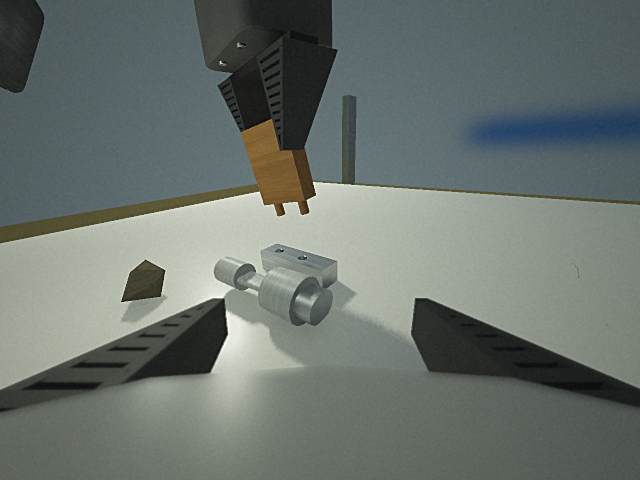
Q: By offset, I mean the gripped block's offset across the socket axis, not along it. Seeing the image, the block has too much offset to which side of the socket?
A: The right
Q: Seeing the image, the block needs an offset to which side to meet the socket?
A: The left
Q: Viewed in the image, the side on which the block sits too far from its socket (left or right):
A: Right
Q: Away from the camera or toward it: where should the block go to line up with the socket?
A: Toward it
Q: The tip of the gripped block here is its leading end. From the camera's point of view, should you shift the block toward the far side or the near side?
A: The near side
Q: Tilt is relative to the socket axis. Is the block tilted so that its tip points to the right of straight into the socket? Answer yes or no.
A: yes
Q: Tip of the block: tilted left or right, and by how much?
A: Right by 11°
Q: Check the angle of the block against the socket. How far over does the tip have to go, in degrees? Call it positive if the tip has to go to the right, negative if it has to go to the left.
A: -11°
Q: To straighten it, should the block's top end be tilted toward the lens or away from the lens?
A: Toward the lens, 3 degrees.
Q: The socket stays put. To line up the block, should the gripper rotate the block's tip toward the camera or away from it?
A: Rotate the tip 3° away from the camera.
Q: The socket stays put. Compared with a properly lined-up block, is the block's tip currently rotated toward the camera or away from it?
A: The tip is rotated 3° toward the camera.
